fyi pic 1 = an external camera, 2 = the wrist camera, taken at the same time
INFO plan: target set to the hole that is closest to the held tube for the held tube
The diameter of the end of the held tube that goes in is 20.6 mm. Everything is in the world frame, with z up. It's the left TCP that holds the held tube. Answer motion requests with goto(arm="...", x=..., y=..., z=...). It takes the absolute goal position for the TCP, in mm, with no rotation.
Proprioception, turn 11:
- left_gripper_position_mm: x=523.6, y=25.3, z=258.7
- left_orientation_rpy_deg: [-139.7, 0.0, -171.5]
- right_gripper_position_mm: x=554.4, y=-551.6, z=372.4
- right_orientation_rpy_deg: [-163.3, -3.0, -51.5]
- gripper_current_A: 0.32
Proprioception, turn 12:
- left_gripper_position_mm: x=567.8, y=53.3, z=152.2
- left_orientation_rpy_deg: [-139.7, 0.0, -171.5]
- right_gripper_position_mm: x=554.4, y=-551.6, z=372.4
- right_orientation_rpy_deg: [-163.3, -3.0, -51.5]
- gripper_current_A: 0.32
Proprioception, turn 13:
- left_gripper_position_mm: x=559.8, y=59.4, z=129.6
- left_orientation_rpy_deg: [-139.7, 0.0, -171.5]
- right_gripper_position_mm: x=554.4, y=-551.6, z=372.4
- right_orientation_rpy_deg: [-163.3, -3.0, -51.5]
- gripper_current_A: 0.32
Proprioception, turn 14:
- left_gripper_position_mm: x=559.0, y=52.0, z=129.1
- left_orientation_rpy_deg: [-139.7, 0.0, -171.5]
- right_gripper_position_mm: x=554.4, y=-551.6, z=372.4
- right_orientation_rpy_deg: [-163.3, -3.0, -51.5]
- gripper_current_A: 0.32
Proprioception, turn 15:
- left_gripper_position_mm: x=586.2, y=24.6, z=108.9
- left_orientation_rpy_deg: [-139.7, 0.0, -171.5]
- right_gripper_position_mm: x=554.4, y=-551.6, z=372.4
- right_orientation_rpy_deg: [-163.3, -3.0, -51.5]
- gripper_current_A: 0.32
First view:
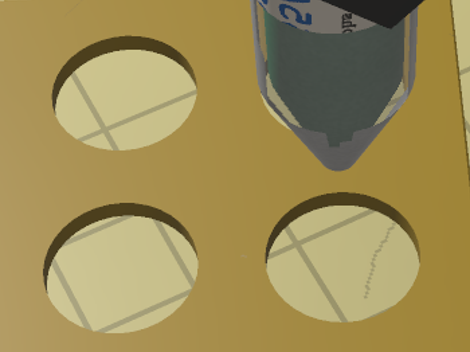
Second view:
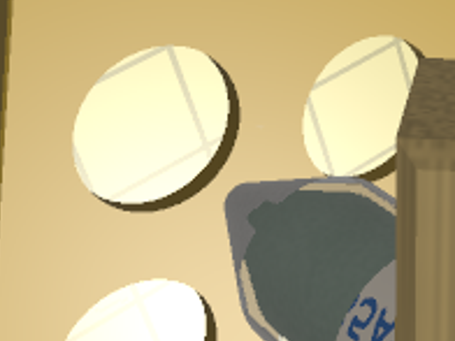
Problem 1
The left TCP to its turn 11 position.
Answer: goto(arm="left", x=523.6, y=25.3, z=258.7)
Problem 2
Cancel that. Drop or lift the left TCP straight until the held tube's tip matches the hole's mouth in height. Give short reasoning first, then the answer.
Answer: Now at x=586.2, y=24.6, z=108.9
Move by x=0.0, y=0.0, z=-23.2
x: 586.2 + 0.0 = 586.2
y: 24.6 + 0.0 = 24.6
z: 108.9 - 23.2 = 85.7
Answer: goto(arm="left", x=586.2, y=24.6, z=85.7)
